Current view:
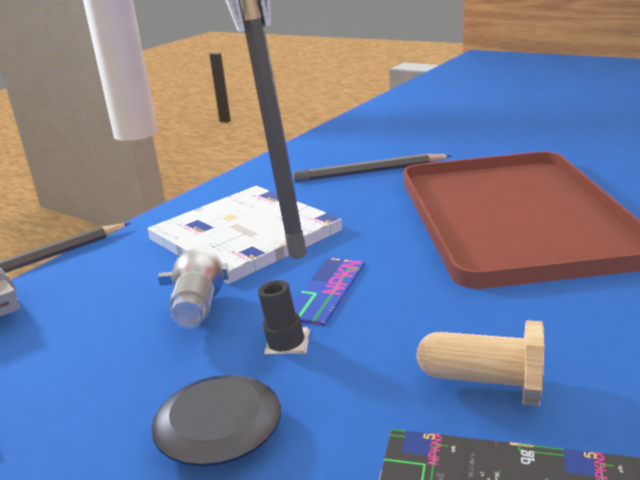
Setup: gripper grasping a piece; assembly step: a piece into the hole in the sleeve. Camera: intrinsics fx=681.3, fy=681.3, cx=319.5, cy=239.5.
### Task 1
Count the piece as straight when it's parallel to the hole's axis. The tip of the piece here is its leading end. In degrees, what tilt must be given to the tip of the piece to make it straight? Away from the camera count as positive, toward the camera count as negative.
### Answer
+2°
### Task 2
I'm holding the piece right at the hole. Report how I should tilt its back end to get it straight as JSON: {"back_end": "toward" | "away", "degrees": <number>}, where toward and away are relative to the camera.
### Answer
{"back_end": "toward", "degrees": 2}
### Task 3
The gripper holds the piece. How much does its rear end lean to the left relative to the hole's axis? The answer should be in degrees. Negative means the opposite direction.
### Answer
-1
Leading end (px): (298, 255)
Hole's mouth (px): (273, 287)
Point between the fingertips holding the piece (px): (254, 27)
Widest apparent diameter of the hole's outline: 19 px
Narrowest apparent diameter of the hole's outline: 9 px
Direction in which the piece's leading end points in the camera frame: [0.16, 0.90, 0.41]
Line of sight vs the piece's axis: 65 degrees
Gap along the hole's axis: 16.3 mm
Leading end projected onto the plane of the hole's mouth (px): (303, 280)
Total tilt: 2 degrees
